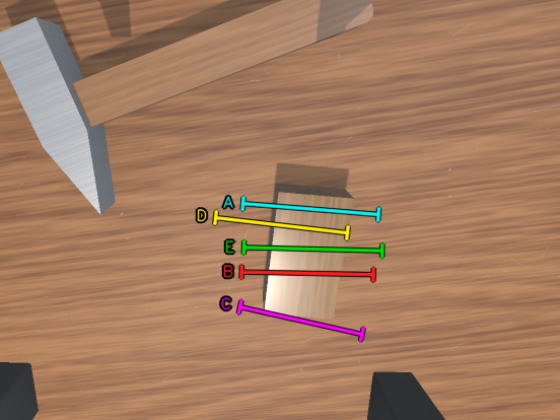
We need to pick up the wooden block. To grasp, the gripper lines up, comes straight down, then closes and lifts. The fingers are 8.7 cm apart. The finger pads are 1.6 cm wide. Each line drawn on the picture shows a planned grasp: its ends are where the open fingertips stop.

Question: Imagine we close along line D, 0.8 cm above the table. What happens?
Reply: It's held firmly, and lifts cleanly.
